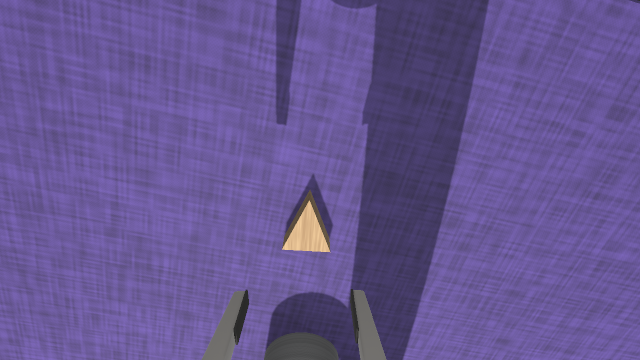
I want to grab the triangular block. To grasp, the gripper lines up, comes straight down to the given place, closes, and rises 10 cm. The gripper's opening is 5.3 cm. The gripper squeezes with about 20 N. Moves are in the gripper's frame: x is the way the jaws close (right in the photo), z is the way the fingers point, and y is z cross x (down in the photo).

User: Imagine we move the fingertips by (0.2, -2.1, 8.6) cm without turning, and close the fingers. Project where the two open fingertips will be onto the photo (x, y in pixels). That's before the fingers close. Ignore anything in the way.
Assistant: (272, 190) and (342, 189)

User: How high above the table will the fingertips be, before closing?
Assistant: 1.2 cm

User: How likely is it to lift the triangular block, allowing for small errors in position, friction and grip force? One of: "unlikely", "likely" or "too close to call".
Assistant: too close to call

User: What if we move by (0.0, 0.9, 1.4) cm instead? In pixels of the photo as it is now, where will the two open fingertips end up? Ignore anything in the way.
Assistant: (255, 290) and (347, 289)

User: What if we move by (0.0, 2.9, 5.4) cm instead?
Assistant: (268, 272) and (341, 272)

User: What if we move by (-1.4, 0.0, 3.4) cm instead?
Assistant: (237, 256) and (322, 255)
